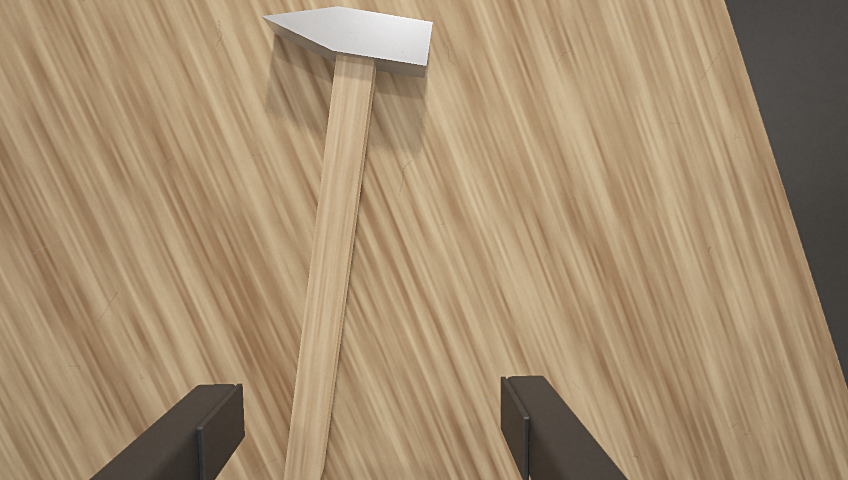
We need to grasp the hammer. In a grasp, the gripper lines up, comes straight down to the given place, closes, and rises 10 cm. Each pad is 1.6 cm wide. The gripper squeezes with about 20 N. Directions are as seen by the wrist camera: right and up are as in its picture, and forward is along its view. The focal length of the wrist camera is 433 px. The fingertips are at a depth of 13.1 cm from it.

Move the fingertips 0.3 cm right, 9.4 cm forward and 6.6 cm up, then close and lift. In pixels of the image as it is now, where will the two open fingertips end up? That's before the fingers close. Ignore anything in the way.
(326, 210) and (475, 208)

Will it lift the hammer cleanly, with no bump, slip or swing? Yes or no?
No

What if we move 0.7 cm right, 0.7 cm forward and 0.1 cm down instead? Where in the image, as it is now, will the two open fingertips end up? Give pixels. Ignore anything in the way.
(275, 402) and (517, 395)

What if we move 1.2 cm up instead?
(243, 370) and (499, 363)

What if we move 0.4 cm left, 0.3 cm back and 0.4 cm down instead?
(228, 428) and (489, 420)

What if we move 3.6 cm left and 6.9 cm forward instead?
(228, 350) and (397, 346)

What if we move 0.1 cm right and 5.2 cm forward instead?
(297, 361) and (480, 356)

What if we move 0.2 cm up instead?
(244, 402) and (500, 394)

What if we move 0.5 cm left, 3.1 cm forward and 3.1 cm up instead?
(266, 294) and (473, 290)

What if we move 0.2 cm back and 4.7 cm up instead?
(241, 250) and (501, 247)
